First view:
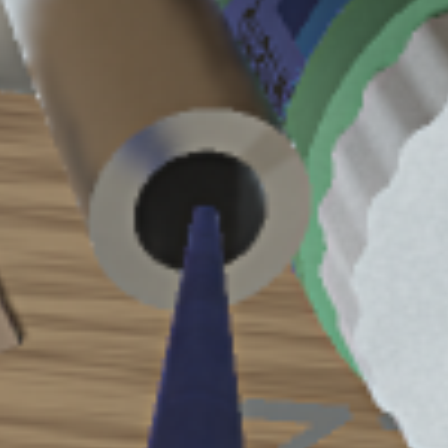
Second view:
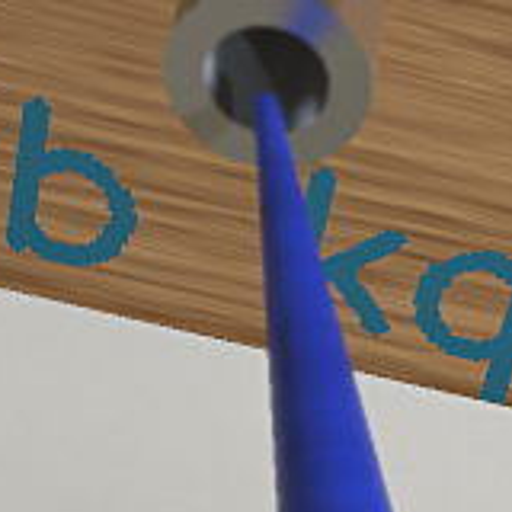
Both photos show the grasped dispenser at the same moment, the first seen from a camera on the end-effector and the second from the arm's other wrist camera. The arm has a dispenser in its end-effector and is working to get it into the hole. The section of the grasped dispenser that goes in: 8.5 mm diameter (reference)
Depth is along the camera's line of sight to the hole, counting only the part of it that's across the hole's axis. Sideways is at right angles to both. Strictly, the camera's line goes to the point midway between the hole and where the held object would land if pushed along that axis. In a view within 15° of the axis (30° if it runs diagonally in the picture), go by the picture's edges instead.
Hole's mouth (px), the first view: [200, 212]
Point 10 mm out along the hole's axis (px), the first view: [231, 282]

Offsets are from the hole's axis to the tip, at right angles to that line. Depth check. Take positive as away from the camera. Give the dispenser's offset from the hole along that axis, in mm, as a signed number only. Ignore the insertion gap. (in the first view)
-0.6

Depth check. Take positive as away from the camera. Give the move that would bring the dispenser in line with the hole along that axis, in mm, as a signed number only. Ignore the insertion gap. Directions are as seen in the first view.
+0.6
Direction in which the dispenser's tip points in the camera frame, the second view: [-0.16, -0.76, 0.63]
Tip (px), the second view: [264, 103]
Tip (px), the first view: [205, 216]

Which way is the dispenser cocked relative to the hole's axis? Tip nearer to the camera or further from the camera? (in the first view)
Further

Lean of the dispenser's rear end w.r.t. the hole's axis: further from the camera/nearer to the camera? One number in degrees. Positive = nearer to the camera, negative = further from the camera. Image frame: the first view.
6
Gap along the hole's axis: 1.9 mm
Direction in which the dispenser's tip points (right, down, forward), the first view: [0.08, -0.45, 0.89]
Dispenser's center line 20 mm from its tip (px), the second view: [294, 280]
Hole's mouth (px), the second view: [267, 80]
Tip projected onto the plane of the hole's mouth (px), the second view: [268, 88]
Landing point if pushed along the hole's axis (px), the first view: [200, 203]
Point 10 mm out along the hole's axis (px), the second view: [250, 161]

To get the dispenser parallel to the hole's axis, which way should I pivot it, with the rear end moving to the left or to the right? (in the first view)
Right

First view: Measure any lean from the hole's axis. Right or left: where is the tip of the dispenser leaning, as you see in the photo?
right
